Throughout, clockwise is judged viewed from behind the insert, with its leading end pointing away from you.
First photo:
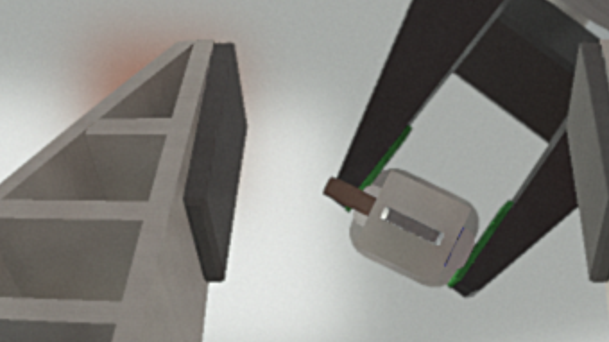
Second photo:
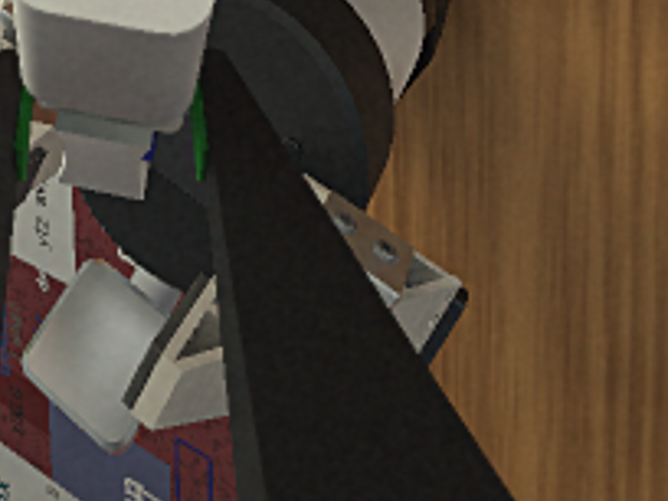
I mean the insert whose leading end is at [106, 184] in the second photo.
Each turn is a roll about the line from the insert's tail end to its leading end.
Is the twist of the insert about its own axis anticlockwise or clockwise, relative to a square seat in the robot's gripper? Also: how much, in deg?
Clockwise, 11°
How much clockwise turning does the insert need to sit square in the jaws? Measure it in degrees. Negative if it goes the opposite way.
-11
